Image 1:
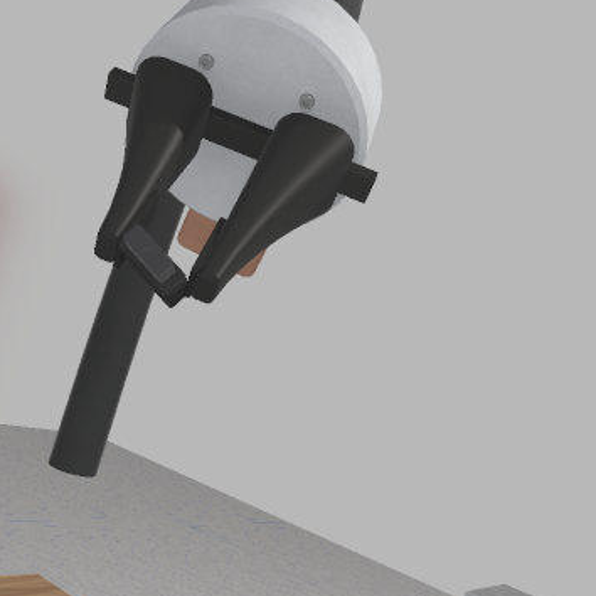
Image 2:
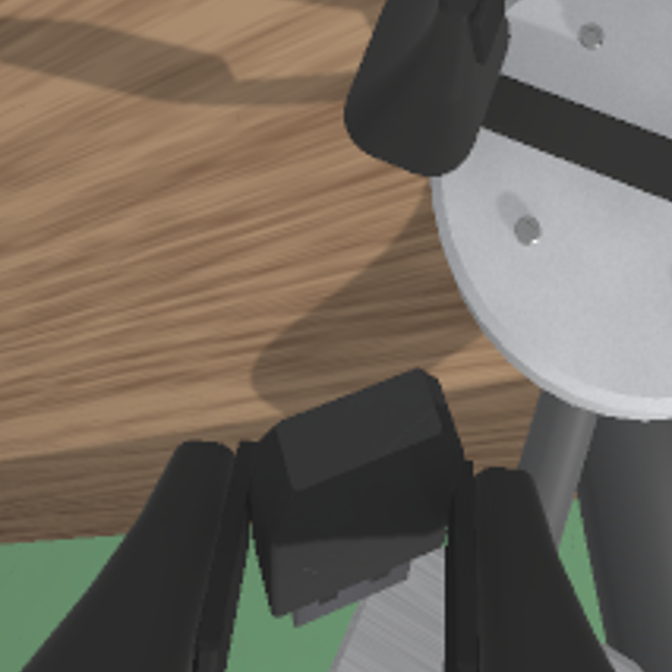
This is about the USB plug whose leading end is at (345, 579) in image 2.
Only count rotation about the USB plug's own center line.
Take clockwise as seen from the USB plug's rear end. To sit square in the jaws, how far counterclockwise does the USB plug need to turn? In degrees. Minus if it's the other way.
-24
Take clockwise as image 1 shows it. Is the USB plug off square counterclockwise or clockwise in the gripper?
Clockwise
